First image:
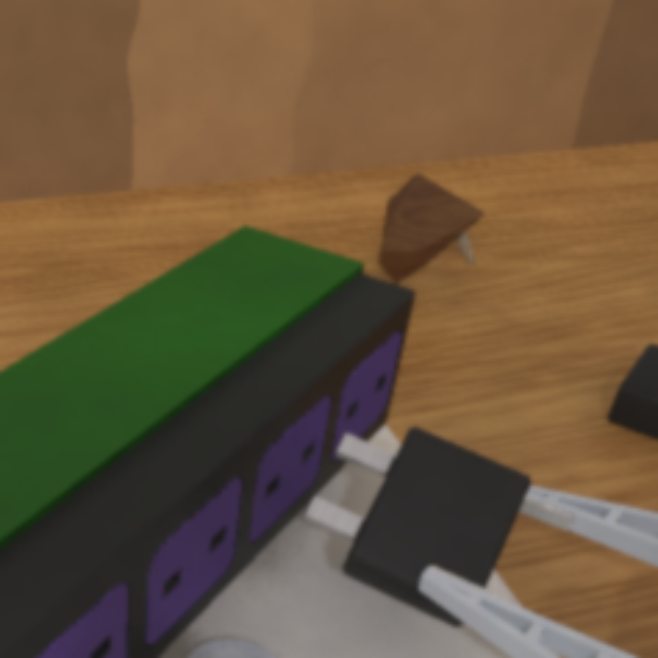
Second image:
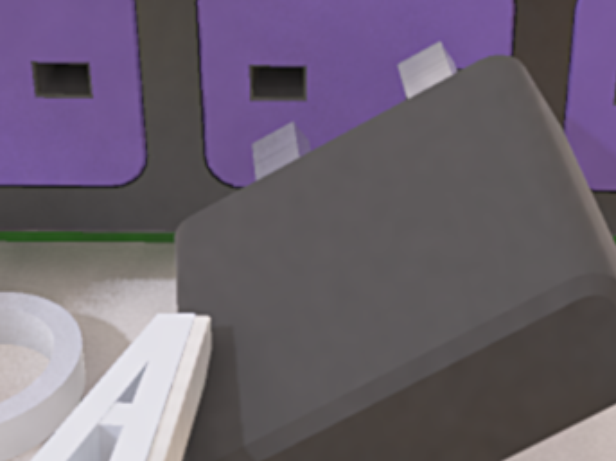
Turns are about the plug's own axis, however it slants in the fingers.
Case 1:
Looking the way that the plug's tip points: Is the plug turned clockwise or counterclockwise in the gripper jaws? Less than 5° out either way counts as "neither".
counterclockwise
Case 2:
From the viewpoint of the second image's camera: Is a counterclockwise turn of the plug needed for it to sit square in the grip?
no
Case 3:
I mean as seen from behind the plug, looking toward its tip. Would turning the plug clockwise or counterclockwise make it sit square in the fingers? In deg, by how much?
clockwise, 29°
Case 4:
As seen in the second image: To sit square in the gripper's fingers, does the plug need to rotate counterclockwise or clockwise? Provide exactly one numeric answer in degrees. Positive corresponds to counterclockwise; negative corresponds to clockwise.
-29
